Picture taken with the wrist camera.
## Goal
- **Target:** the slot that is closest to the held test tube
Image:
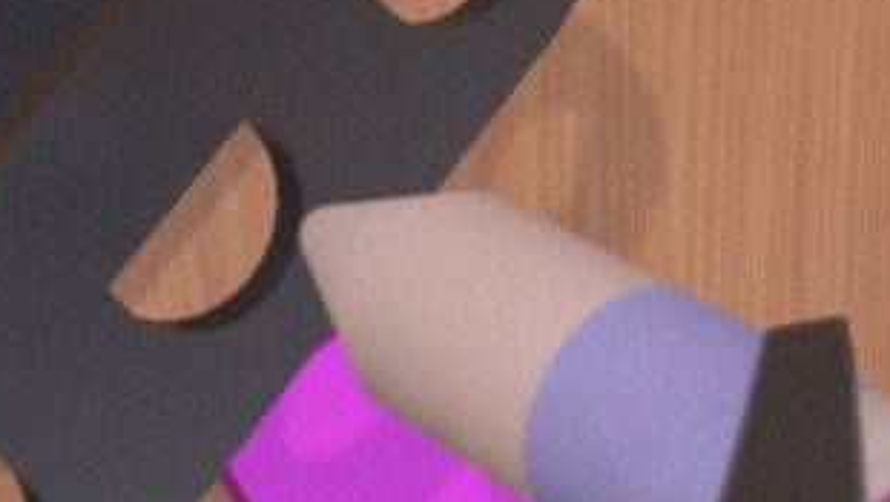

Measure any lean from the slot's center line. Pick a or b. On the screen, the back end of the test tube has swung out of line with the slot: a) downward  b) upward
a

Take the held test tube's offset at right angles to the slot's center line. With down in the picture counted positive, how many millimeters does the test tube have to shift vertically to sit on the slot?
3.5 mm

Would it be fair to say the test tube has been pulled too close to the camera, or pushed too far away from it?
pushed

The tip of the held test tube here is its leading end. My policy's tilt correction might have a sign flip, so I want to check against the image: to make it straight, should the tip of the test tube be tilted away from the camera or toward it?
The tip should be tilted away from the camera.

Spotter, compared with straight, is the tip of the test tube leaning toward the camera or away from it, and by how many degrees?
Toward the camera, 2°

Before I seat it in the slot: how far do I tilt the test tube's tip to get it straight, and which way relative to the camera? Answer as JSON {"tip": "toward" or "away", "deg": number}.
{"tip": "away", "deg": 2}
